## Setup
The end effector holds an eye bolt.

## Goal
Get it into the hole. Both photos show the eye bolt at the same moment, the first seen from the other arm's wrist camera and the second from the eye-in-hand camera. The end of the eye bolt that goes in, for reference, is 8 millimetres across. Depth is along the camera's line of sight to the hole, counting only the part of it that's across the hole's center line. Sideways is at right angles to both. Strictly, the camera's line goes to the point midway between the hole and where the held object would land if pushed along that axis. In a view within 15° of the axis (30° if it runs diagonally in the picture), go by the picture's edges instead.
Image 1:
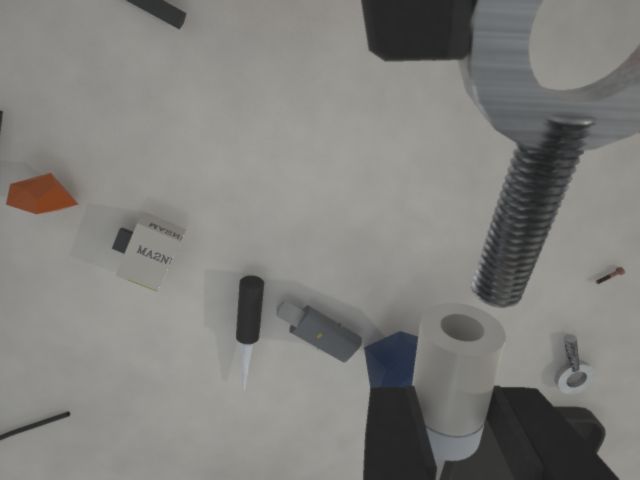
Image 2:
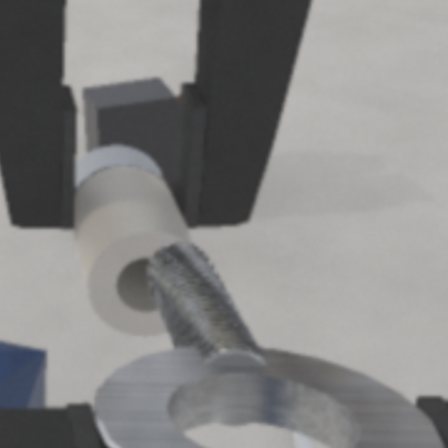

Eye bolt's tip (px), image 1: (495, 292)
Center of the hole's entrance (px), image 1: (462, 327)
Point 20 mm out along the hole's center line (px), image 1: (478, 240)
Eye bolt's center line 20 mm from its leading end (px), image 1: (535, 182)
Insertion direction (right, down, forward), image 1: [0.00, 0.89, 0.46]
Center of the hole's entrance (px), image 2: (147, 284)
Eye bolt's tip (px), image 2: (179, 271)
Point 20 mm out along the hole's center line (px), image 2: (178, 369)
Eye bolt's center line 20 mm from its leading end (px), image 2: (213, 343)
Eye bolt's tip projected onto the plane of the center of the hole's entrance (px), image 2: (153, 211)
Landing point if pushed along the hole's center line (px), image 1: (478, 367)

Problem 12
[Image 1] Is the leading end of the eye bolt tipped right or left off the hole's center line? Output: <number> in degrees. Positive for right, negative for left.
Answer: -5.5

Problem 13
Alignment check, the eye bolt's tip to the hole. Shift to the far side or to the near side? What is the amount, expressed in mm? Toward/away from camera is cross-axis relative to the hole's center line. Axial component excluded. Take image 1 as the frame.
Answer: Far side, 11 mm

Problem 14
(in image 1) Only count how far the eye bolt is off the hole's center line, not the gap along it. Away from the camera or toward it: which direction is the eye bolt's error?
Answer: Toward the camera.

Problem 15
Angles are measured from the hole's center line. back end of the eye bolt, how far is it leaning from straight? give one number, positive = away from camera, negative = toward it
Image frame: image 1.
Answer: -6.5°

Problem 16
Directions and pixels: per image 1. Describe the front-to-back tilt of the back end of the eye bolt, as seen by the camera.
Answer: Leaning toward the camera

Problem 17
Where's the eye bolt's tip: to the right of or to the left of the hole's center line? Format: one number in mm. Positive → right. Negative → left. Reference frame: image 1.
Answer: 4

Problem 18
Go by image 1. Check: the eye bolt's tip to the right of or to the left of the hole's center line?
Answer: Right

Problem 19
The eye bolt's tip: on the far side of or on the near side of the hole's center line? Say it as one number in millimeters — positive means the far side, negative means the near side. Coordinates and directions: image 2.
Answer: -10

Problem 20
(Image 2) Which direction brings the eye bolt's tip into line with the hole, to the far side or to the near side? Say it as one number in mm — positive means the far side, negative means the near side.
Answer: 10
